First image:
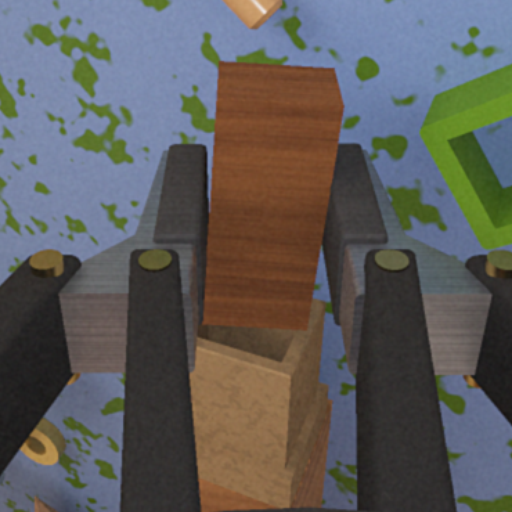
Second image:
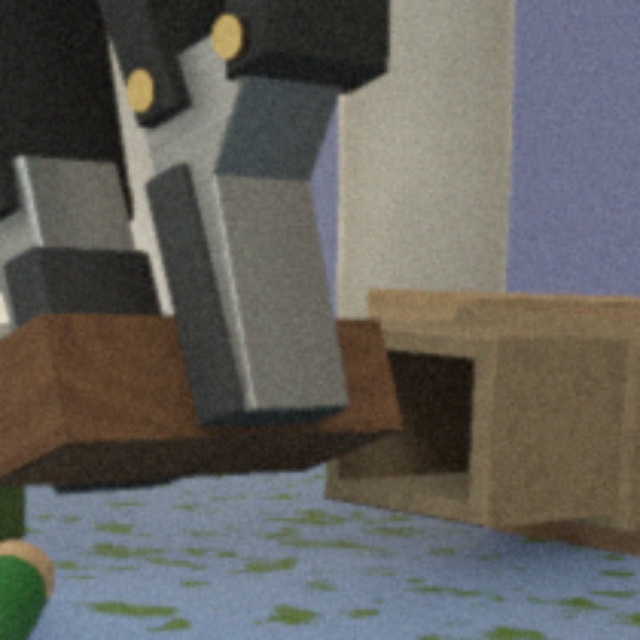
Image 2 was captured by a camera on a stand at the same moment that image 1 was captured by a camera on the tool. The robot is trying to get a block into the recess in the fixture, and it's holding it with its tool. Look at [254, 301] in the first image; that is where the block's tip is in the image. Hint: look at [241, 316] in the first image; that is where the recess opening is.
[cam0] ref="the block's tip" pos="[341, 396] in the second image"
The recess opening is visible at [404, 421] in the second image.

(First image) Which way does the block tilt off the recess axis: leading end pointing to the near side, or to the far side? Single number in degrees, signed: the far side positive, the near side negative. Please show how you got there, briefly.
If it were straight, the block would be seen about 49° from end-on
It's seen about 48° from end-on
Its rear end leans 49 - 48 = 1° to the near side, so its leading end points to the far side
=> 1

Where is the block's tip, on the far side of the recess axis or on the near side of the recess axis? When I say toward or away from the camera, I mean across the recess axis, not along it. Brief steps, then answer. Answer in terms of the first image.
The first image: leading end at [254, 301], recess at [241, 316]
The second image: leading end at [341, 396], recess at [404, 421]
Let g be the gap along the axis, d the offset away from the first image's camera, and s the offset to the right in the first image
s ≈ 2.4 mm
In the first image it looks 2.9 mm out along the axis: 0.74 g + 0.67 d - 0.01 s = 2.9
In the second image it looks -3.4 mm across the axis (down is positive): 0.97 d + 0.23 s = -3.4
Solving: g = 7.6 mm, d = -4.1 mm
=> near side

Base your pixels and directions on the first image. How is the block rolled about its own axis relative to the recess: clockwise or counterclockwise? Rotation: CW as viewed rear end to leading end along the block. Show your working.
Across its leading end, its midline runs from [203, 298] to [304, 304]
Matched to the recess, that would run from [208, 286] to [302, 317]
So it's rolled about 22° counterclockwise
=> counterclockwise

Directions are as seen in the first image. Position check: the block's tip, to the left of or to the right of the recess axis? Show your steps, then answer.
Leading end at [254, 301], recess at [241, 316]
Gap along the axis ≈ 7.7 mm
Pushed straight in, it lands at [253, 331]
Its miss has a component of 12.0 px right
Scale that way ≈ 4.92 px/mm
Offset = 12.0 / 4.92 = 2.4 mm
=> right

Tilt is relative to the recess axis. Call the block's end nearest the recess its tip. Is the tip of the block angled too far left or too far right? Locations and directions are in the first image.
Too far left

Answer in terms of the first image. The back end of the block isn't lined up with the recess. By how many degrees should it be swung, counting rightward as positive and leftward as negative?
-4°

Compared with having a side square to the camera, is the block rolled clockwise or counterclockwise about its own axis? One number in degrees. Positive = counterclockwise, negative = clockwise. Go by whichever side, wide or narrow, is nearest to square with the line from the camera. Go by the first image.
5

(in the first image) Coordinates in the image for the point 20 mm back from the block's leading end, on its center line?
[263, 219]

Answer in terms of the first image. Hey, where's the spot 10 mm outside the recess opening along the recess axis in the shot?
[242, 278]

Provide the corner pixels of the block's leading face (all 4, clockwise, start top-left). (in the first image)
[205, 275], [301, 281], [307, 330], [202, 324]

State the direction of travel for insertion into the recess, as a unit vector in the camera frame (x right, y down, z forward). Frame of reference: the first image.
[0.01, 0.86, 0.51]

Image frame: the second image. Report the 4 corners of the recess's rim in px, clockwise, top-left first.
[343, 344], [476, 358], [469, 502], [338, 480]

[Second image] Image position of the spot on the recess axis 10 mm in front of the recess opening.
[348, 424]

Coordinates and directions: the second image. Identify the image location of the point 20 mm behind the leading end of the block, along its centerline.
[211, 399]

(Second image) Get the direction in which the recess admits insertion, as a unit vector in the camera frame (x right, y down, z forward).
[0.64, -0.09, 0.76]

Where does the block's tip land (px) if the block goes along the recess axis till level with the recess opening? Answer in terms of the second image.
[385, 395]
